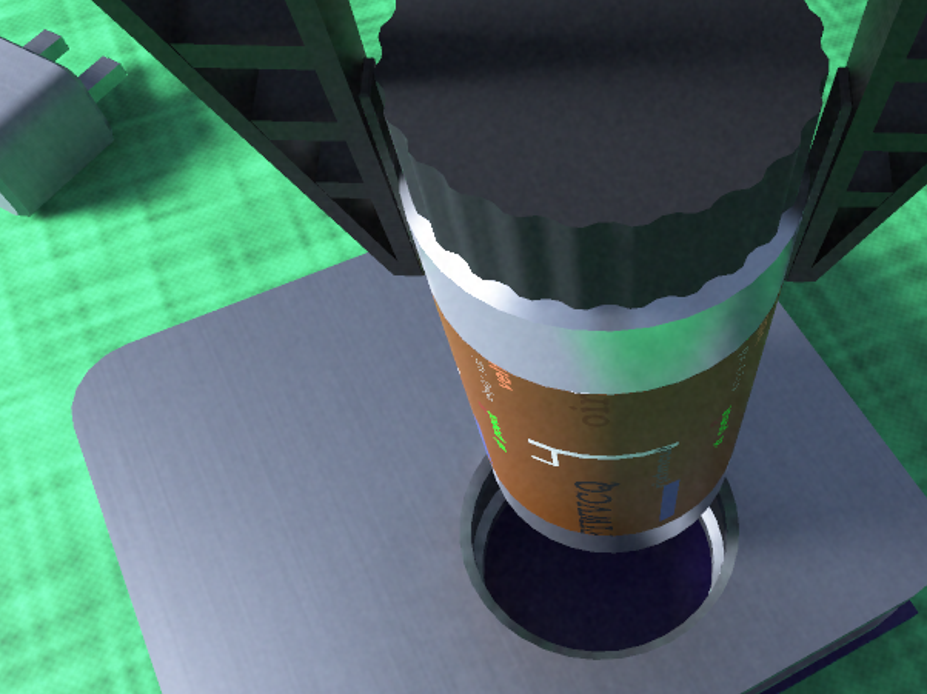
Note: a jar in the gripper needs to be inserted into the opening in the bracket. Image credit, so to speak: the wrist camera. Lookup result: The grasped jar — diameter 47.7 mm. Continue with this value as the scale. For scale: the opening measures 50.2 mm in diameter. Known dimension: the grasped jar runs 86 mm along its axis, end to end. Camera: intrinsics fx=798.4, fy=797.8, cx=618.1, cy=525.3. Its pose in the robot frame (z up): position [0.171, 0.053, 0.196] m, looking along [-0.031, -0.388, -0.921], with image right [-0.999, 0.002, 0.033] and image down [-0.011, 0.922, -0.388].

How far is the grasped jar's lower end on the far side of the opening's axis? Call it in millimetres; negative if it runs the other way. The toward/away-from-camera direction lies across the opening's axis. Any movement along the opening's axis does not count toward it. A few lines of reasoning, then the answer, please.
Lower end at [610, 444], opening at [600, 522]
Gap along the axis ≈ 1.1 mm
Pushed straight in, it lands at [610, 446]
Its miss has a component of 75.6 px to the far side
Scale that way ≈ 4.55 px/mm
Offset = 75.6 / 4.55 = 16.6 mm
Answer: 16.6

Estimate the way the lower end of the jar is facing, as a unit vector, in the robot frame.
[-0.03, -0.03, -1.00]

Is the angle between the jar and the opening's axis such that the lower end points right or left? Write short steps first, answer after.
Lower end at [610, 444]
50 mm back along its center line: [607, 283]
If it were straight, that would be at [618, 276]
The difference has a component of 11.4 px left
At about 7.0 px/mm, that's 11.4 / 7.0 = 1.6 mm
Its back end leans asin(1.6 / 50) = 2° that way, so its lower end points right
Answer: right

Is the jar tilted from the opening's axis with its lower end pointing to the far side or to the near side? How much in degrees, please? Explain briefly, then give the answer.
Lower end at [610, 444]
50 mm back along its center line: [607, 283]
If it were straight, that would be at [618, 276]
The difference has a component of 7.6 px to the near side
At about 5.61 px/mm, that's 7.6 / 5.61 = 1.4 mm
Its back end leans asin(1.4 / 50) = 2° that way, so its lower end points to the far side
Answer: 2° to the far side

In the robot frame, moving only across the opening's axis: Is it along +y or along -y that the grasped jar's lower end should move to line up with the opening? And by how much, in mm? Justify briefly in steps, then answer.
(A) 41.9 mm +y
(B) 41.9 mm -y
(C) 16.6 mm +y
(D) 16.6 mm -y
Move right ≈ -1.5 mm, along [-1.00, 0.03, 0.00]
Move to the far side ≈ -16.6 mm, along [-0.03, -1.00, 0.00]
y: -1.5 × 0.03 + -16.6 × -1.0 = 16.6 mm
Answer: C

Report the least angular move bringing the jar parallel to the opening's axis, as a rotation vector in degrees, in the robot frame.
[1, -2, 0]

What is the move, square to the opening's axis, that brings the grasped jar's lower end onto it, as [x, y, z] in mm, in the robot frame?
[2.0, 16.6, 0.0]
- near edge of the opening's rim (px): [594, 648]
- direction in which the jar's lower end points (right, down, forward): [0.00, 0.36, 0.93]
